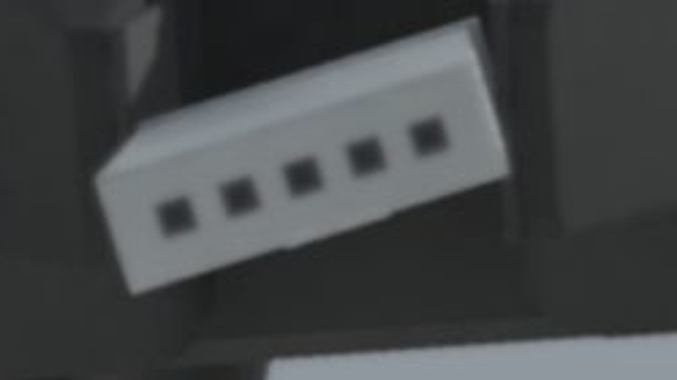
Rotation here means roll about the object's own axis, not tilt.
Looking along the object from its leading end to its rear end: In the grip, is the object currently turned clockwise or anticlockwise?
anticlockwise
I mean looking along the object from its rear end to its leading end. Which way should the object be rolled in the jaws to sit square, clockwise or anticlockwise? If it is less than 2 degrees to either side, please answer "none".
anticlockwise
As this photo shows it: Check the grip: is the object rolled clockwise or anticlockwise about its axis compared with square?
anticlockwise
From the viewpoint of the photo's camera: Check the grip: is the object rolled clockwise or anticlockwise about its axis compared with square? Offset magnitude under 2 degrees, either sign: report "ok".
anticlockwise
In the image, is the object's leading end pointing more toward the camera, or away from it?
toward
